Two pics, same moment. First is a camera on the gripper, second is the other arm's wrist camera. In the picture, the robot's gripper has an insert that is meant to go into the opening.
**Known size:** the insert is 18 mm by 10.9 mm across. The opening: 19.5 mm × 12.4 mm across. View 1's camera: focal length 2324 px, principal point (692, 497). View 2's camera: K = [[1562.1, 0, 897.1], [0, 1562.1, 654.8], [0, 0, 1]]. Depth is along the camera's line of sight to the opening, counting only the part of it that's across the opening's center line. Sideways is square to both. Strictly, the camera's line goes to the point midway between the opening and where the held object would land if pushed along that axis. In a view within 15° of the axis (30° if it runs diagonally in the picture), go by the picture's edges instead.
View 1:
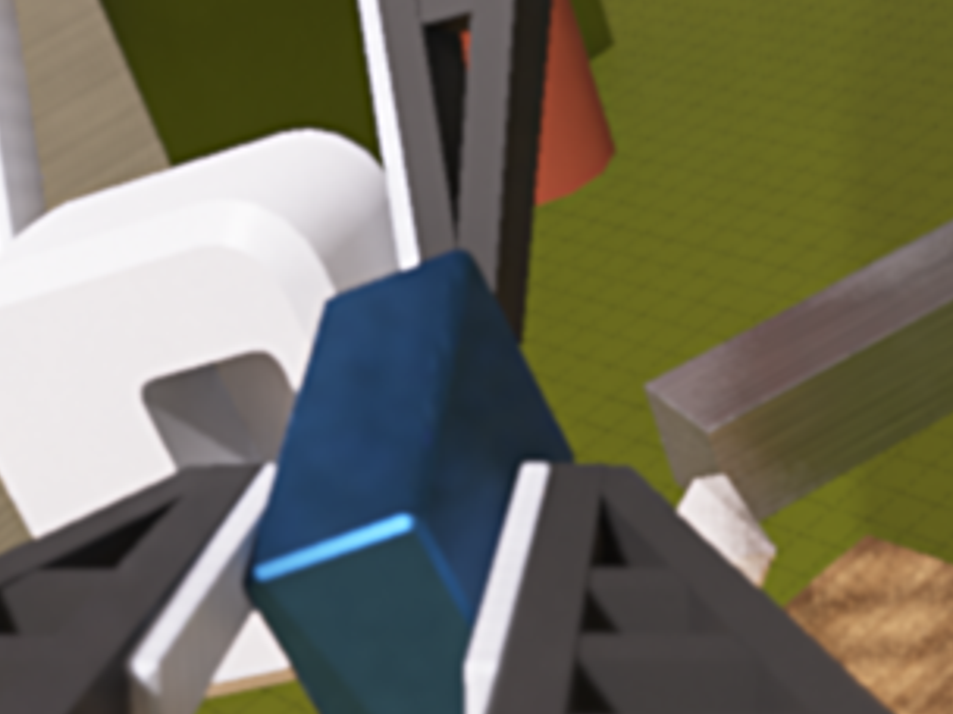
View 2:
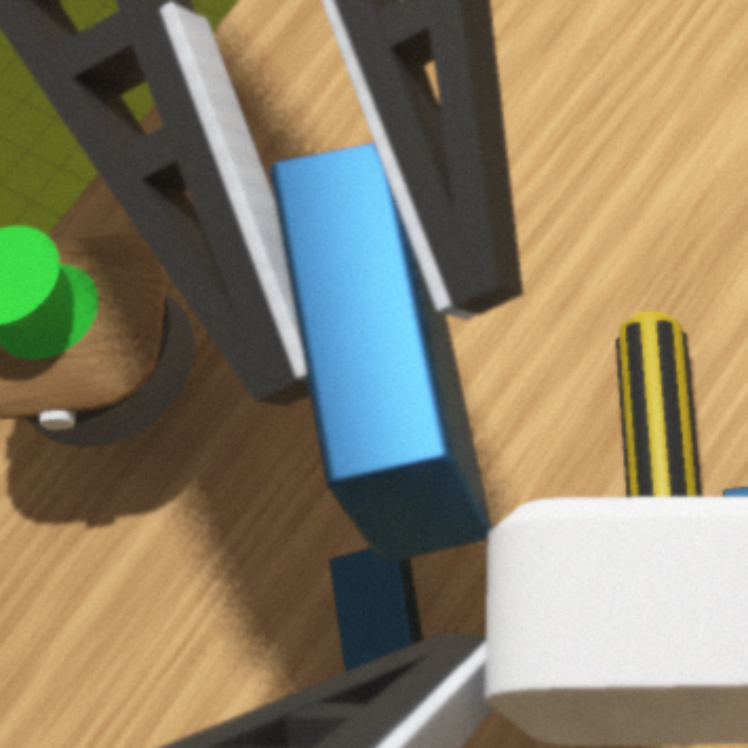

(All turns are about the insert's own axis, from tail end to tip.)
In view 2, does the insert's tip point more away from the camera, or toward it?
Toward

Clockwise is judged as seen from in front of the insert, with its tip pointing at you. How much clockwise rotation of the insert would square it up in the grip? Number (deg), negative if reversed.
-22

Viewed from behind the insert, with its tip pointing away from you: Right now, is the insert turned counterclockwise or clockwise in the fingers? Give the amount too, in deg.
Counterclockwise, 22 degrees

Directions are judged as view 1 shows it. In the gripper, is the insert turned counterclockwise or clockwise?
Counterclockwise
